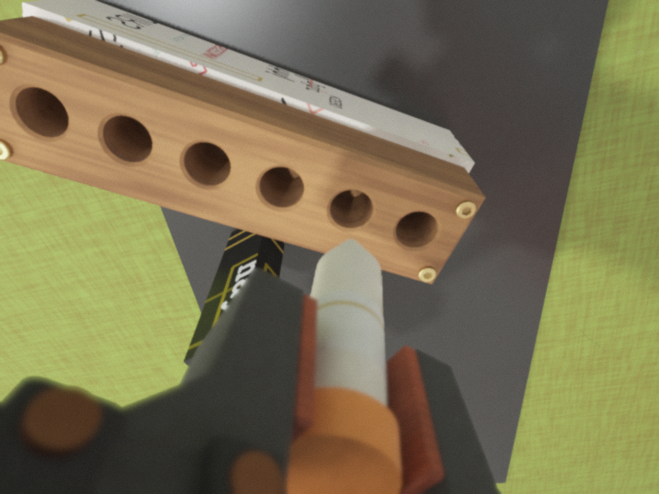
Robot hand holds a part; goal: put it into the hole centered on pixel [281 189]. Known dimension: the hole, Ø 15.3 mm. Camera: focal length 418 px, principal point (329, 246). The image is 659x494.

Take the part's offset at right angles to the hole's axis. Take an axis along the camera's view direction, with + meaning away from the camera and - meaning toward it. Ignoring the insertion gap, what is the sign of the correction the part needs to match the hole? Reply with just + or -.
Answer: +
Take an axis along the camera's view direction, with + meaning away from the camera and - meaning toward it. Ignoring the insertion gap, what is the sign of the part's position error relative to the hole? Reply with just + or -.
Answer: -
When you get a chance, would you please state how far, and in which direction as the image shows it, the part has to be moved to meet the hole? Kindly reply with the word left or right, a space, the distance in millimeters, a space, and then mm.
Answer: left 20.7 mm
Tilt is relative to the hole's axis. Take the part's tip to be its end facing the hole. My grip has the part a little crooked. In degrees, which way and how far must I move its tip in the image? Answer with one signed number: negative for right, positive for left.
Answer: 5°
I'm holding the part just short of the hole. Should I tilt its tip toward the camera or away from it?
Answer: Toward the camera.
